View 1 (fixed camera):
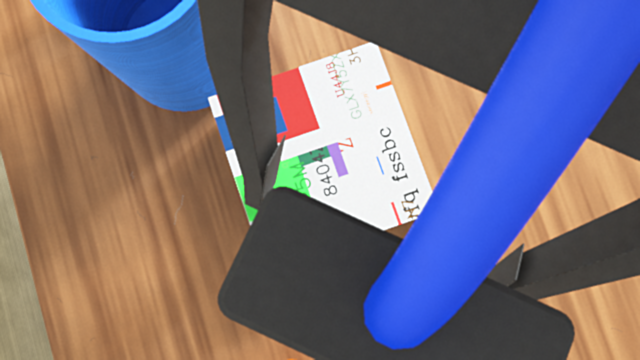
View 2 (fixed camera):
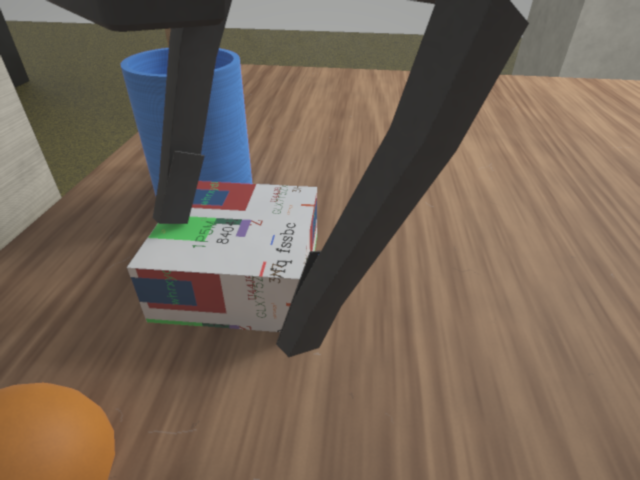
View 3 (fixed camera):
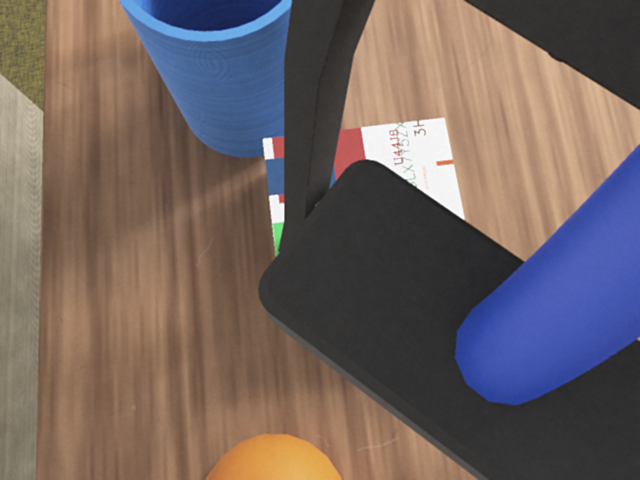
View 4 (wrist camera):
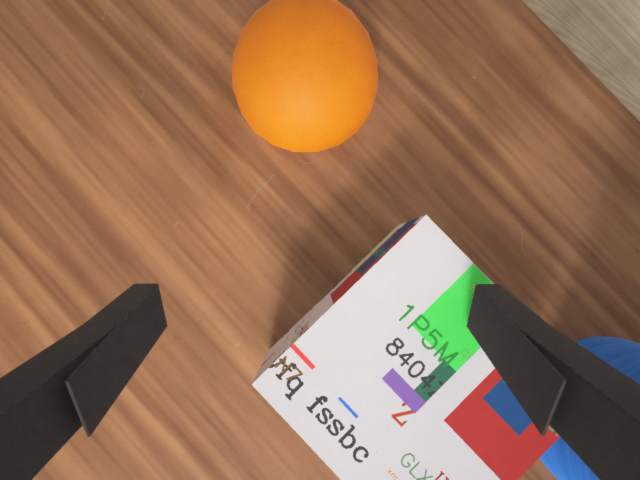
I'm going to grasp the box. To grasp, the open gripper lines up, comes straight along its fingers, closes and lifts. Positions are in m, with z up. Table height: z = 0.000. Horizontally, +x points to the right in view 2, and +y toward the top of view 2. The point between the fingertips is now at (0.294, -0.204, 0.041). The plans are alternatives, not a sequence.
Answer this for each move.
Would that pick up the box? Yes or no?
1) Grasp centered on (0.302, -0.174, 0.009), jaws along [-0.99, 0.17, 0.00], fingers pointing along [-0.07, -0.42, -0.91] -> No
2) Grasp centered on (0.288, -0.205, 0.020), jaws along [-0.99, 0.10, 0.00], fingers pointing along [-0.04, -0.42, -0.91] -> Yes
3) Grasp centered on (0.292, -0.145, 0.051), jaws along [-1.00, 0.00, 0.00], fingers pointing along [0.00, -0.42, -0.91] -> No
